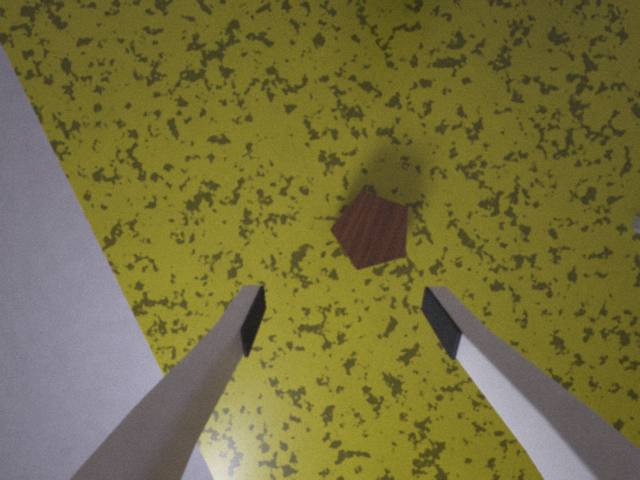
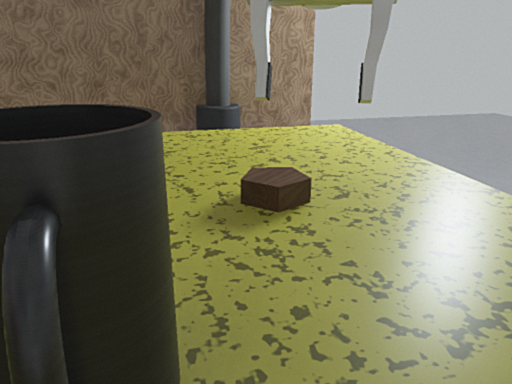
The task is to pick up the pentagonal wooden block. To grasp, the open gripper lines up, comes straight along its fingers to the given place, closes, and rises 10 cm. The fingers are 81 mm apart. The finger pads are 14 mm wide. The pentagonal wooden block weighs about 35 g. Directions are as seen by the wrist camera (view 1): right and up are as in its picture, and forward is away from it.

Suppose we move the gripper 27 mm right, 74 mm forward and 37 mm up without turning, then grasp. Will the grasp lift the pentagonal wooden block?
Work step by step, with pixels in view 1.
Open fingertips: (318, 230) and (416, 231)
Their height above the table: 10 mm
Way in: clear.
The fingers overlap it by 16 mm from their tips.
Width at the pads: 59 mm
Once gripped, the pads press on it head-on.
Weight: about 35 g
Center of mass: (369, 231)
The pads can hold that.
Answer: Yes.
